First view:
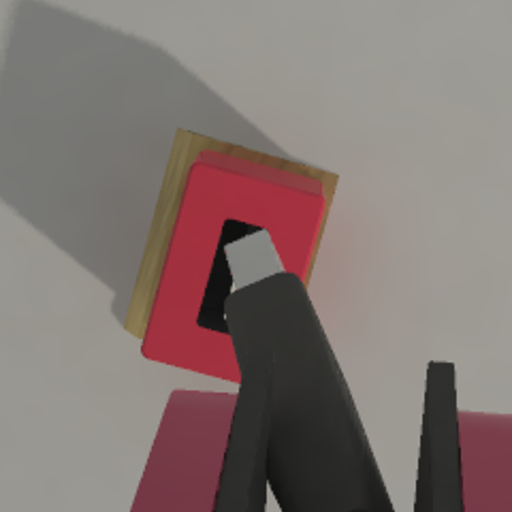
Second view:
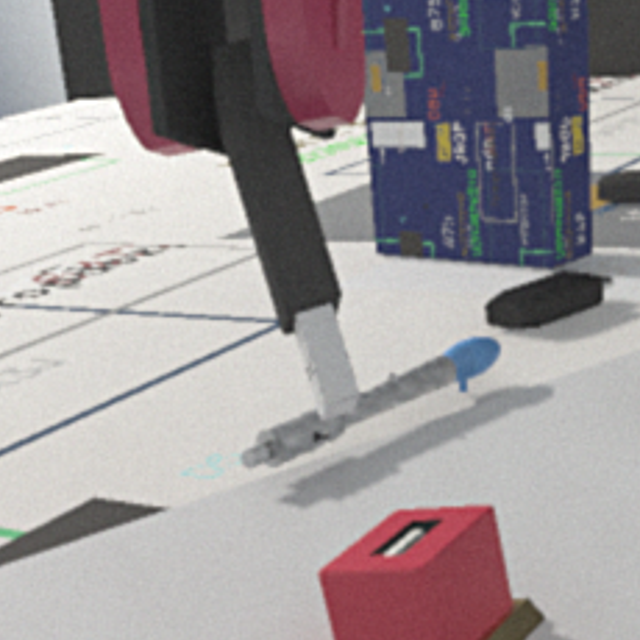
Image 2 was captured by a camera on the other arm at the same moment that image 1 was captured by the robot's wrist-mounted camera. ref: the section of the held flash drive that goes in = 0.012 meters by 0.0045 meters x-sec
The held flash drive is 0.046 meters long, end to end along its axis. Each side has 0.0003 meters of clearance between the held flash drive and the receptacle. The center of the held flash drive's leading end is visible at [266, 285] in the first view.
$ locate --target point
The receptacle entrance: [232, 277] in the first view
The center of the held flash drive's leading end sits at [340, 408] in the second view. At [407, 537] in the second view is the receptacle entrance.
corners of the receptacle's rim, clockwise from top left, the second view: [367, 556], [411, 520], [445, 518], [402, 554]
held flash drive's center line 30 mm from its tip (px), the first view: [321, 456]
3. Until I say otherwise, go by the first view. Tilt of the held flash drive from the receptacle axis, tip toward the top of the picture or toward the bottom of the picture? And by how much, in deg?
up, 17.7°
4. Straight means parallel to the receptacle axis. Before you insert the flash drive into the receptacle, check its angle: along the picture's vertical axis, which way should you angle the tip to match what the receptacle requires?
Down
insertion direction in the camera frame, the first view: [-0.03, -0.15, 0.99]
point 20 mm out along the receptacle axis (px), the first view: [223, 313]
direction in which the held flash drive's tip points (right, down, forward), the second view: [0.30, 0.96, 0.01]
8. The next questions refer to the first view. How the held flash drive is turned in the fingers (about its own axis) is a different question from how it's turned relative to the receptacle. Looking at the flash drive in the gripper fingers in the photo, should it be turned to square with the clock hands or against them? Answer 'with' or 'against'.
with
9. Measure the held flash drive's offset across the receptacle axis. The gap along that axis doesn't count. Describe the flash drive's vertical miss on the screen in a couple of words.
Too far up
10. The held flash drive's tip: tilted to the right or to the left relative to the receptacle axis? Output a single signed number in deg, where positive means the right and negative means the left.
-9.6
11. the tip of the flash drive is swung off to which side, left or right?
left
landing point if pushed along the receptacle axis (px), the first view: [270, 255]
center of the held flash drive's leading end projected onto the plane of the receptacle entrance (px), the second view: [372, 548]
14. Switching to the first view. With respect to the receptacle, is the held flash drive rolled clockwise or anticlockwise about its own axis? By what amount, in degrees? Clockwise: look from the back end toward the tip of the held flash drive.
anticlockwise, 38.0°
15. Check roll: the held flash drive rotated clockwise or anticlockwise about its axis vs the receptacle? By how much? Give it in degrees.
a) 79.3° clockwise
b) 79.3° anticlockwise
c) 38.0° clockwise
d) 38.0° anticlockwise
d
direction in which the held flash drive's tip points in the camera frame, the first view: [-0.19, -0.44, 0.88]
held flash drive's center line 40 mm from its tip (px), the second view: [245, 102]
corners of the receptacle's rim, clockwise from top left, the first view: [225, 216], [270, 229], [240, 337], [195, 325]
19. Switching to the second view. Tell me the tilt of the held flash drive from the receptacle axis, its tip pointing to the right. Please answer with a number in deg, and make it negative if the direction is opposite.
+4.6
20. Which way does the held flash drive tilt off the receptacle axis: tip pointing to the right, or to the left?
right
